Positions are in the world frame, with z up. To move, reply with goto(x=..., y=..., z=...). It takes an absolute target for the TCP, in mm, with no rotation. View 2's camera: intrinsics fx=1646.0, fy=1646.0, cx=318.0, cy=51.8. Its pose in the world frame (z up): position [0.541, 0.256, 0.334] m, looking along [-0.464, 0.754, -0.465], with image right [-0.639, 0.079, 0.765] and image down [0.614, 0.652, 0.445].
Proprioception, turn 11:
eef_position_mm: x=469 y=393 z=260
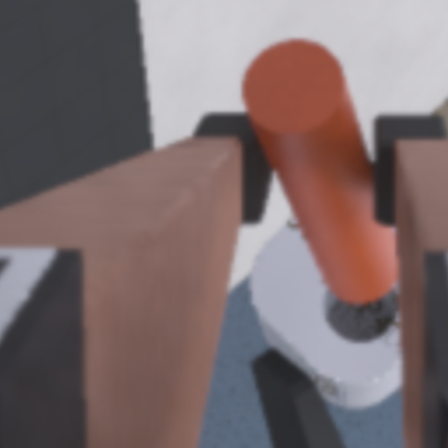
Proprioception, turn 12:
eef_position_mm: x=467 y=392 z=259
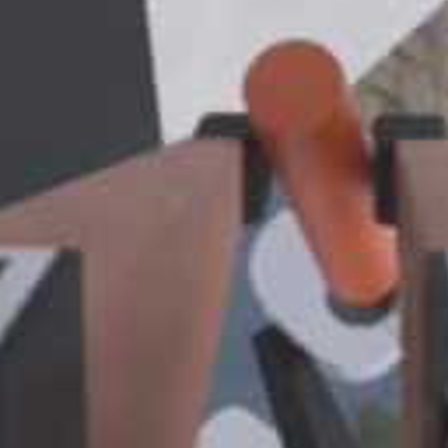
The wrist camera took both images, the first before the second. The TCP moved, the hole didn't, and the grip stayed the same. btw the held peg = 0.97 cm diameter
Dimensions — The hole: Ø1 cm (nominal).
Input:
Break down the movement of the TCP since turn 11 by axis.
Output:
x=-2 y=-1 z=-1
